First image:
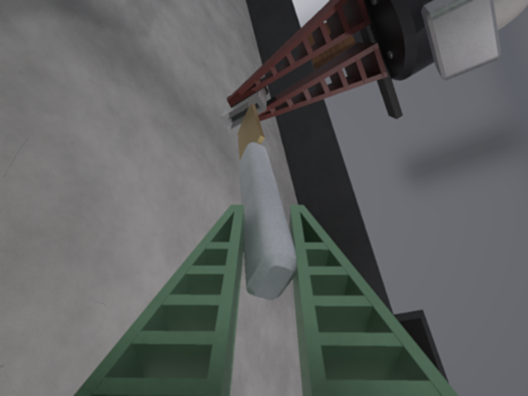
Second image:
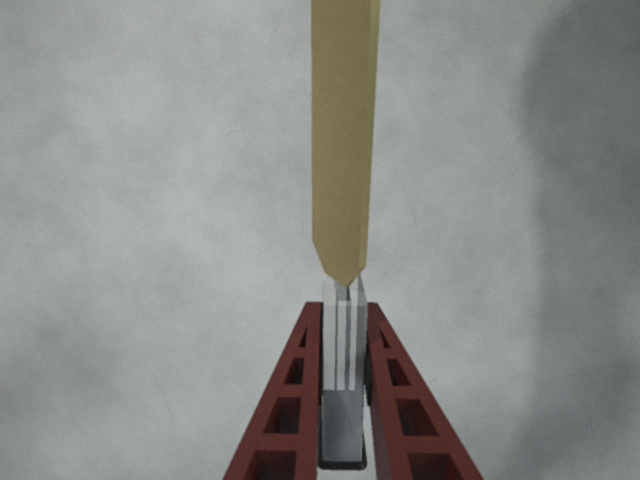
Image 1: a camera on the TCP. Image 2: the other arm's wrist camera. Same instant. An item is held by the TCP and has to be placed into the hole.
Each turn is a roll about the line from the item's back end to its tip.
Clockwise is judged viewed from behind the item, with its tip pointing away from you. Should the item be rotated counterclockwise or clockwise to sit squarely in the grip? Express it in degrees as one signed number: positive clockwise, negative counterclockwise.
-27

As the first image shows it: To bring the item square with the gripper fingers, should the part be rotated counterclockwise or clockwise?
counterclockwise

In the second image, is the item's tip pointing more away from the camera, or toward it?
away

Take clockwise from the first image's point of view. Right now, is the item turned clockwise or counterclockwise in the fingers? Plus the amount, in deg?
27 deg clockwise

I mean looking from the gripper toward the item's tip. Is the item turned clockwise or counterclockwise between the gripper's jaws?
clockwise
